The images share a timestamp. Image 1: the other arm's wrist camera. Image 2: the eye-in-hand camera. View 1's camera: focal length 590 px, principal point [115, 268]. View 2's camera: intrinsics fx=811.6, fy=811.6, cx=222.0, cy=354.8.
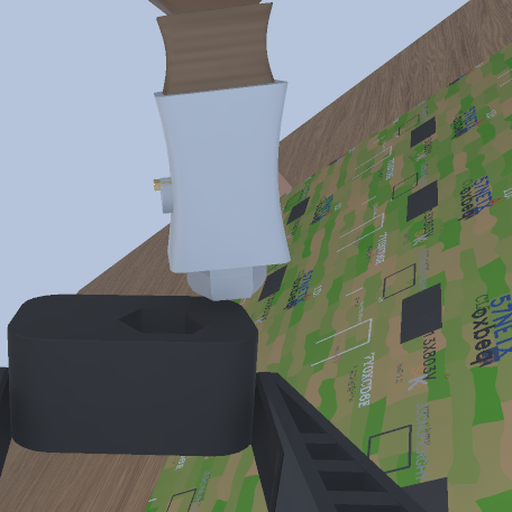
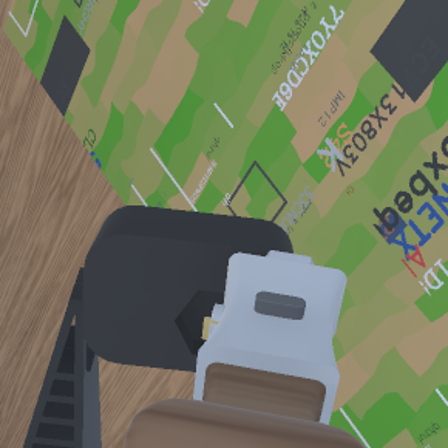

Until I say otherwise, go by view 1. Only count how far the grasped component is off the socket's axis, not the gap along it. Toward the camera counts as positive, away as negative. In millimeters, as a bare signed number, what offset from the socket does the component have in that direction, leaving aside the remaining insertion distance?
-11.9

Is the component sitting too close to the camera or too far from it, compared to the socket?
Too far

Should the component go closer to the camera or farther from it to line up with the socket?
Closer

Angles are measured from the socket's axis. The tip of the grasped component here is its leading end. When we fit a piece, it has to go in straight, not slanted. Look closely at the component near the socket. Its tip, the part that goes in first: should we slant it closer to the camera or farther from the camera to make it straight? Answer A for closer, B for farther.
A

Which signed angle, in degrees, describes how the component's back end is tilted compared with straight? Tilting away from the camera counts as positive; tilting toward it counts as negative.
-8°

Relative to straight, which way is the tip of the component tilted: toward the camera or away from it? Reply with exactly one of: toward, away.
away

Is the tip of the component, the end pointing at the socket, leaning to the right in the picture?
Yes

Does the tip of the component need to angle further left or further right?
Further left

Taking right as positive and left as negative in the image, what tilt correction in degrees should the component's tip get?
-6°

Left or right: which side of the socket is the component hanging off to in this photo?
right

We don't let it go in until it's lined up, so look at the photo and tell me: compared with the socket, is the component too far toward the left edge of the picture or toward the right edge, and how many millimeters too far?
Toward the right edge, 9.6 mm

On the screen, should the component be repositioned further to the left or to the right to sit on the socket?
It should be repositioned further to the left.
